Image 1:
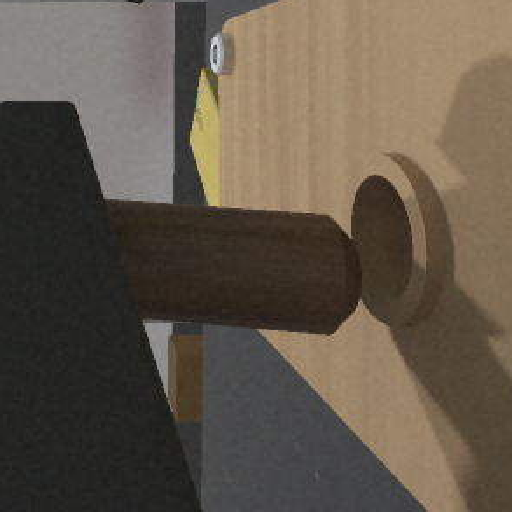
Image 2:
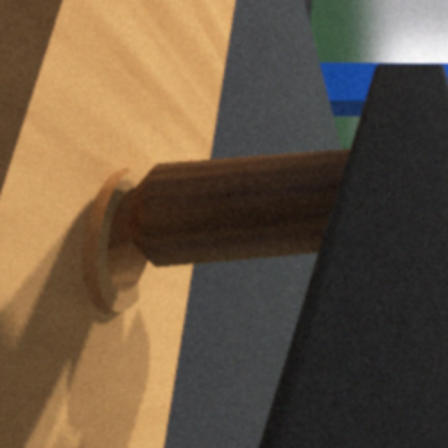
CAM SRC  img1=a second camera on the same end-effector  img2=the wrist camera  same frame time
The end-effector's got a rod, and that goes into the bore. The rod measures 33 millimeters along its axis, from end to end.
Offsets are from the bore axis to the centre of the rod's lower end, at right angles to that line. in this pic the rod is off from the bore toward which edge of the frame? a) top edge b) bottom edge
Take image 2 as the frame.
a
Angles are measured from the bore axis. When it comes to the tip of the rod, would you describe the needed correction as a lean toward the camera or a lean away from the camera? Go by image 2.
Away
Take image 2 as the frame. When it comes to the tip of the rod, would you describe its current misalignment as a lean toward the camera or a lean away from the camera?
Toward
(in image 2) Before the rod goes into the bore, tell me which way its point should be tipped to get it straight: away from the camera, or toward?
Away
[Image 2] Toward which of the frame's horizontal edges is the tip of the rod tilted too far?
Toward the bottom edge
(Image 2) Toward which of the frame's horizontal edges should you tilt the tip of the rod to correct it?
Toward the top edge
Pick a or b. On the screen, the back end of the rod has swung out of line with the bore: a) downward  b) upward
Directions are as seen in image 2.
b
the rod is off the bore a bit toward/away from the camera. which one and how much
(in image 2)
toward, 3.2 mm
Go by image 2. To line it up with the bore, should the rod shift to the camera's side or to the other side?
the other side
